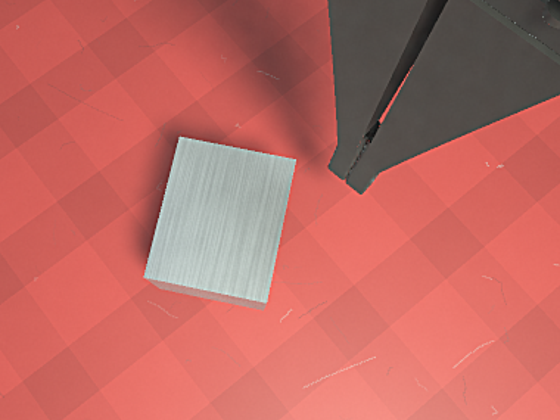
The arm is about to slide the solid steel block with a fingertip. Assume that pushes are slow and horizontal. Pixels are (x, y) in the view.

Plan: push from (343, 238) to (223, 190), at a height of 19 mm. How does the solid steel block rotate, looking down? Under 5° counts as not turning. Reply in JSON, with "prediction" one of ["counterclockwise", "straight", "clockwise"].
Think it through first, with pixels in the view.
In the view, it goes mostly left.
The center of mass is at (223, 228).
The push's line passes above the center of mass.
Pushing left, above the center of mass, turns it counterclockwise.
Answer: {"prediction": "counterclockwise"}
